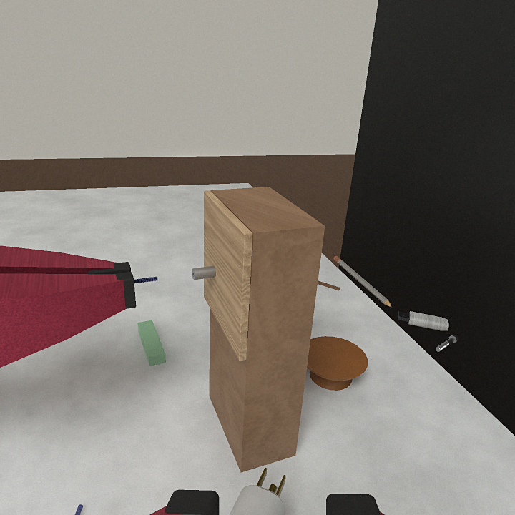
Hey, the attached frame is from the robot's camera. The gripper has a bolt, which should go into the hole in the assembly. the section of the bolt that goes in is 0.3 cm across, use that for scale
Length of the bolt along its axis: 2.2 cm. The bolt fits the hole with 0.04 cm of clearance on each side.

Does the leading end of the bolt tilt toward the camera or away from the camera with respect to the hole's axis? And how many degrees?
Hard to tell from this view: somewhere between 9.0° toward and 42.0° away. A closer look or another angle would help.
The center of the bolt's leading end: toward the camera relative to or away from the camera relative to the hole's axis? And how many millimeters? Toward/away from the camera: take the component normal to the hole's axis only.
Unclear from this view: somewhere between 6.0 mm toward and 7.0 mm away. A closer look or another angle would help.
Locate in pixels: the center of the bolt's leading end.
[157, 278]
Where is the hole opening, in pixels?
[193, 274]
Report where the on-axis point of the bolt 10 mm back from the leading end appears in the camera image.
[141, 280]
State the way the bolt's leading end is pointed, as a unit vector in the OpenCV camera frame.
[0.93, -0.11, 0.36]
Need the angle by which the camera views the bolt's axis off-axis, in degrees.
82.0°
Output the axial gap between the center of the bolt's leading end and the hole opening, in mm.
22.9 mm
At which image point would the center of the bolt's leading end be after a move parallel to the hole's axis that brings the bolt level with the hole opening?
[193, 273]
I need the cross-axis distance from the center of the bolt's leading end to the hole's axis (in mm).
0.3 mm
